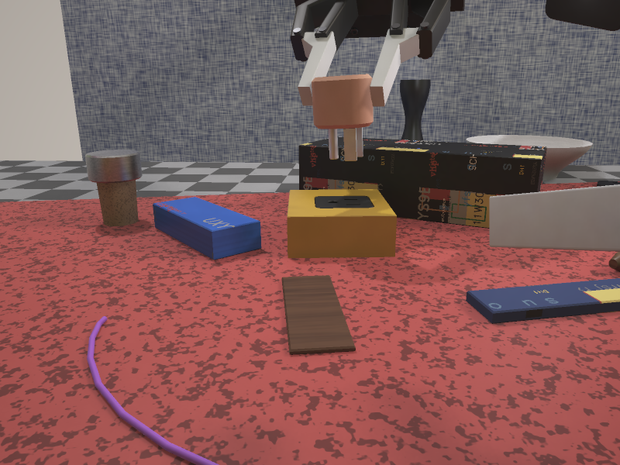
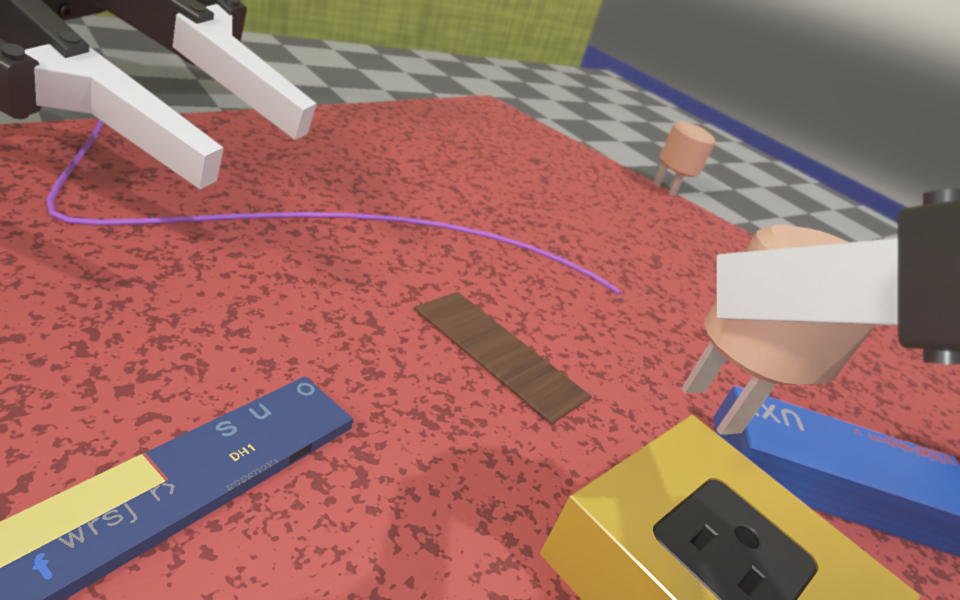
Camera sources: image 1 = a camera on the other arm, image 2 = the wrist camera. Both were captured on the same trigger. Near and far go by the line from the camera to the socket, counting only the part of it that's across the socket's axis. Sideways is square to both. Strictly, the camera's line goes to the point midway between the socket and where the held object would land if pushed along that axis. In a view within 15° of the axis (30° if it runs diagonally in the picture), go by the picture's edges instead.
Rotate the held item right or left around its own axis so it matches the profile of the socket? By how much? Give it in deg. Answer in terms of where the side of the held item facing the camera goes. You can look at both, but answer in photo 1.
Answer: Right, 21°
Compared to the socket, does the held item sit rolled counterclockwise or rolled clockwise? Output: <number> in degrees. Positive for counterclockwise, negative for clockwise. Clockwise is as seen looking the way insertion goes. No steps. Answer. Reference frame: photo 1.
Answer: -21
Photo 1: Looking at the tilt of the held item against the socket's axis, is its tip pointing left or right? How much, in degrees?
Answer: Right, 3°
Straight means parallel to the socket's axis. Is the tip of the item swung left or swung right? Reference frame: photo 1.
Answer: It's swung right.
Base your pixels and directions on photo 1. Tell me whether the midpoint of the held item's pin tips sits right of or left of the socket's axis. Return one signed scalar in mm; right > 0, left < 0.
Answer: +0.6
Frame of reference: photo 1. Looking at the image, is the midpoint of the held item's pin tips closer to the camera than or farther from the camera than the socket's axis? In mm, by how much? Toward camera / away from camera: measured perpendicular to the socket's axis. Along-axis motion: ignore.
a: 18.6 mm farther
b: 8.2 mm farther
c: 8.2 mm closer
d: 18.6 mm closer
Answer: d
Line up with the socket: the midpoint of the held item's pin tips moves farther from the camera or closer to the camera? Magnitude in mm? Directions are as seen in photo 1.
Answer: Farther, 18.6 mm
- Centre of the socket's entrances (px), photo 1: (343, 201)
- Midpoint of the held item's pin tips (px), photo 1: (344, 159)
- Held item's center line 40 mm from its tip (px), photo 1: (341, 79)
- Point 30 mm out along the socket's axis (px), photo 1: (343, 149)
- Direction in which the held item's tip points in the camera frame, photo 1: [0.06, 0.95, 0.29]
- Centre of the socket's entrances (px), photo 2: (736, 547)
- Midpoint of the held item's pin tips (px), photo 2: (726, 410)
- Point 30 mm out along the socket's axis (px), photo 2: (805, 461)
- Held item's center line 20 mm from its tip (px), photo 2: (773, 341)
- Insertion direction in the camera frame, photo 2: [-0.26, 0.80, 0.54]
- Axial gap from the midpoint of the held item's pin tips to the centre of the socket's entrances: 27.5 mm
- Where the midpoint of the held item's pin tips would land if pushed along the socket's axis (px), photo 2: (674, 488)
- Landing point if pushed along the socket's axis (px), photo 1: (344, 209)
